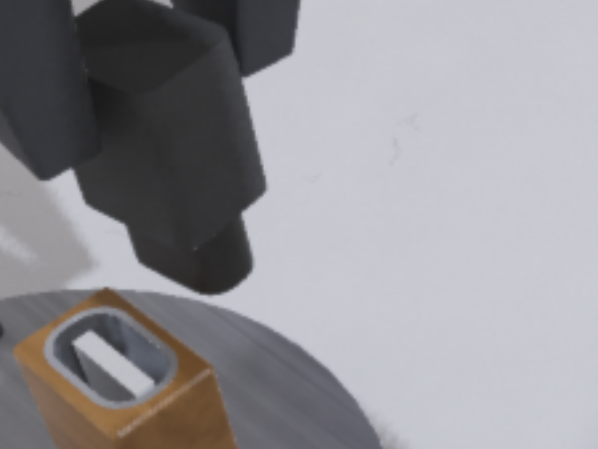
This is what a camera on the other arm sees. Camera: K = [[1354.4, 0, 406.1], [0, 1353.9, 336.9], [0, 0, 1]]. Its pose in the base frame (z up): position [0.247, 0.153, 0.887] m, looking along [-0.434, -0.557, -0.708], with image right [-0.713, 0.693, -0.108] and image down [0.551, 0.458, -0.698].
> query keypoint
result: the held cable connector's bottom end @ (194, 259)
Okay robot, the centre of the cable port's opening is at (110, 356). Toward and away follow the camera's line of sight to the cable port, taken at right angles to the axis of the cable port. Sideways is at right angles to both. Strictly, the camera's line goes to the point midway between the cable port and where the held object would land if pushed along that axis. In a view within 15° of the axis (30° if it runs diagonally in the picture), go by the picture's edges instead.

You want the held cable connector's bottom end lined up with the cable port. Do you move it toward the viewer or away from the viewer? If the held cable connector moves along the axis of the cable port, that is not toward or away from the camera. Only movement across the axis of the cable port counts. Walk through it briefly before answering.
Tip at (194, 259), cable port at (110, 356)
Gap along the axis ≈ 2.1 mm
Pushed straight in, it lands at (199, 274)
Its miss has a component of 50.6 px away from the viewer
Scale that way ≈ 6.4 px/mm
Offset = 50.6 / 6.4 = 7.9 mm
=> Toward
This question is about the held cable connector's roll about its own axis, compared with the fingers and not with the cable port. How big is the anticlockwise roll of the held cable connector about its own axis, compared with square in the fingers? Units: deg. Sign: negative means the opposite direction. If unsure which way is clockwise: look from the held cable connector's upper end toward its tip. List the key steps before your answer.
Across its tip, its midline runs from (169, 281) to (219, 239)
Square in the fingers, that would run from (163, 277) to (224, 242)
So it's rolled about 14° anticlockwise
=> 14
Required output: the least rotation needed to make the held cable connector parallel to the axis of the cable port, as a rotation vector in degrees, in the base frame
[0, 0, 0]
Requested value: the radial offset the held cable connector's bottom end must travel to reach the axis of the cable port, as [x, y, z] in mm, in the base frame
[13.6, 2.6, 0.0]
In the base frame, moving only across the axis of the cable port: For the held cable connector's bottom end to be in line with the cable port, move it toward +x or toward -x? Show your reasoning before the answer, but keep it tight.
Move to the right ≈ -11.3 mm, along [-0.91, 0.41, 0.00]
Move away from the viewer ≈ -7.9 mm, along [-0.41, -0.91, 0.00]
x: -11.3 × -0.91 + -7.9 × -0.41 = 13.5 mm
=> +x
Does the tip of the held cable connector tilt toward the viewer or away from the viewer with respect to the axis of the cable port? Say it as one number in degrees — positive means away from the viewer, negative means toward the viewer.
0
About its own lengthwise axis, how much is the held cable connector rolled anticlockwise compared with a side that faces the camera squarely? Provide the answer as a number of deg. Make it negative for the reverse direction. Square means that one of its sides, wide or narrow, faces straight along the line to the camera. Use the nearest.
35
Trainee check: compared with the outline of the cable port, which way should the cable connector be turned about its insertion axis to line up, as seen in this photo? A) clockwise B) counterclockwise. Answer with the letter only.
A
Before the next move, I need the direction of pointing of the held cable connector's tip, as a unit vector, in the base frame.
[0.00, 0.00, -1.00]
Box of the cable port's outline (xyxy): [53, 313, 168, 402]
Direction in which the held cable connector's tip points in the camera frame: [0.11, 0.70, 0.71]
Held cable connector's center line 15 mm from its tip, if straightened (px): (161, 146)
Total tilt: 0 degrees
